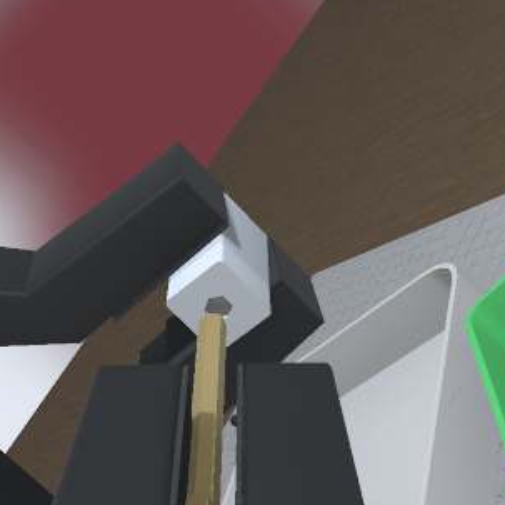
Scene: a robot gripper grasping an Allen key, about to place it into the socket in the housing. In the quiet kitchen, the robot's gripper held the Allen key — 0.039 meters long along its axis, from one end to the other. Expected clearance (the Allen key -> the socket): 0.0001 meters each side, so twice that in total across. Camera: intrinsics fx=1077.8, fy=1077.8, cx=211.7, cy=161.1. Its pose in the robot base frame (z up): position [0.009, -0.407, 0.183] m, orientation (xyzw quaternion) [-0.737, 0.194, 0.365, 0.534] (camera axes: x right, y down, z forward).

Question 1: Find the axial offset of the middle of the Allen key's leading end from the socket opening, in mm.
6 mm

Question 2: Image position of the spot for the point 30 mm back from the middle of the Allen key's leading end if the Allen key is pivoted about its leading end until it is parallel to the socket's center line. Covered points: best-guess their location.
(205, 468)

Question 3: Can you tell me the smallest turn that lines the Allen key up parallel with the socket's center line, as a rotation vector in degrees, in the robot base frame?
[-1, 0, 1]

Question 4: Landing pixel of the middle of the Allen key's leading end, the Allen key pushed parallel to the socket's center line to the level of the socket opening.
(213, 299)

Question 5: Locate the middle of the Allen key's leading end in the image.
(212, 322)

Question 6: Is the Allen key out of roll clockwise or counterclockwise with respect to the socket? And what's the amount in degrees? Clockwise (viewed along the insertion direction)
Clockwise, 18 degrees

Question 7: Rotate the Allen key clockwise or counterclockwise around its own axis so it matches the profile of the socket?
Counterclockwise

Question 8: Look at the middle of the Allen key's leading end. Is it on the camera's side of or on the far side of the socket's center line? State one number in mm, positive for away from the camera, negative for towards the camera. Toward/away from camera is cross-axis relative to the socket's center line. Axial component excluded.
-1

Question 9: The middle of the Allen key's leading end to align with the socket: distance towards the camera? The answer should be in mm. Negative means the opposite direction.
-1

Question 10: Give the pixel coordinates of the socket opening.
(218, 307)

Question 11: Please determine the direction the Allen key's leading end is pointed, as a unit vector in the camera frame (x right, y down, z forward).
[0.03, -0.41, 0.91]

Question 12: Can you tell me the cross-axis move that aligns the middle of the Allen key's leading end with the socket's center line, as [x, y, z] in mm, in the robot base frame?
[-0.6, 0.1, -1.4]

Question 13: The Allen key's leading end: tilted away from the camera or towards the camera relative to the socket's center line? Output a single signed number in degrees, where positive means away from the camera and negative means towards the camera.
-1

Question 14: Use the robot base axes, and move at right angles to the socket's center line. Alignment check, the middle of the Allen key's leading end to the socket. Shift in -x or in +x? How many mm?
-x, 1 mm
